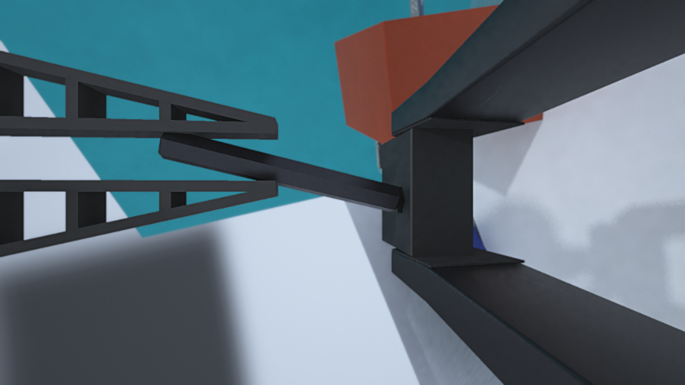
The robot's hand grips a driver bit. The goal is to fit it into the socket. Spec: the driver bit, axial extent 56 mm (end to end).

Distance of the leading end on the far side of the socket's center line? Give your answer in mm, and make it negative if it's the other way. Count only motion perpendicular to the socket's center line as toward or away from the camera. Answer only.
-3.4
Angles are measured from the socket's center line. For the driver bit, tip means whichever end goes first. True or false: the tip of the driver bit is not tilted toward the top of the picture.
True
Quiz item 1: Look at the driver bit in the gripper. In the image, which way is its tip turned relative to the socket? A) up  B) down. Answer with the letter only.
B
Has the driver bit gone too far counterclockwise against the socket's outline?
Yes
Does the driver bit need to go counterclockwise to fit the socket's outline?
No
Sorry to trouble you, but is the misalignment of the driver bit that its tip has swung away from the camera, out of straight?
Yes
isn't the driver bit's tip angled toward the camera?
no
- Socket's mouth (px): [399, 200]
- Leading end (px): [395, 199]
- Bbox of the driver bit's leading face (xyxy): [391, 188, 400, 210]
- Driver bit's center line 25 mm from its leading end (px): [299, 176]
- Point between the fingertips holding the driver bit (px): [276, 159]
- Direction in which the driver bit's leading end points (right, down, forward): [0.95, 0.23, 0.21]
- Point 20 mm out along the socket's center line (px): [324, 200]
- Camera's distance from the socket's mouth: 9.4 cm
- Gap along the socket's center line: 2.2 mm
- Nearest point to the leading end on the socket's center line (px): [391, 200]
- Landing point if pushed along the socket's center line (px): [403, 199]
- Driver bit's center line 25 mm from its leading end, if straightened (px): [296, 199]
